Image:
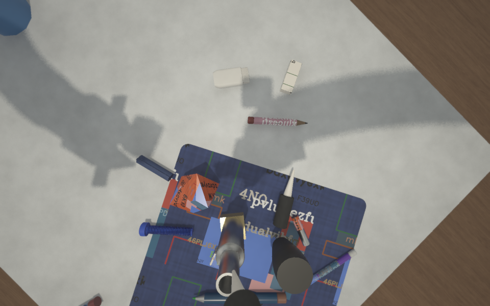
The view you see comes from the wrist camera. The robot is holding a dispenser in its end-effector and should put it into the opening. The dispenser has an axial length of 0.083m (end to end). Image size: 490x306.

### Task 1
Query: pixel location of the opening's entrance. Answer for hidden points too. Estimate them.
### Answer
[227, 284]
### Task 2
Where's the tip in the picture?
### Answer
[233, 271]
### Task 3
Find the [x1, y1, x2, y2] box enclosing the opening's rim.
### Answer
[218, 275, 236, 293]
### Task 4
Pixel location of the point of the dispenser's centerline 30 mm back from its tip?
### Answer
[239, 297]
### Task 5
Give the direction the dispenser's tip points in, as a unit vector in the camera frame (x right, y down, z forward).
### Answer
[-0.17, 0.06, 0.98]
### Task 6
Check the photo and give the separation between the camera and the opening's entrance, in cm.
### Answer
19.0 cm
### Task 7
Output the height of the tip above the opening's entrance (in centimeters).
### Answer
1.14 cm
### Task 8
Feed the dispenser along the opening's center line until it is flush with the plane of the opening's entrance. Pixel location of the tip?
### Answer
[234, 263]
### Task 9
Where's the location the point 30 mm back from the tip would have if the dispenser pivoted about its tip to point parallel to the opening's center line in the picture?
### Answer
[232, 300]
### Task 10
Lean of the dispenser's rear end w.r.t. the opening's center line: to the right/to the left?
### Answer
right
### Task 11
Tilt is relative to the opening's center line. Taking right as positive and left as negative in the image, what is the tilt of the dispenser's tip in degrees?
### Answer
-7.8°
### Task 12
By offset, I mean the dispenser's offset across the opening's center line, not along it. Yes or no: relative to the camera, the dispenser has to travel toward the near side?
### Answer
No
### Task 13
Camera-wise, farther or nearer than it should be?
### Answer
Nearer
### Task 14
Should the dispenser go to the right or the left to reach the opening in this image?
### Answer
The left
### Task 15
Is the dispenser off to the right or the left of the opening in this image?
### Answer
The right
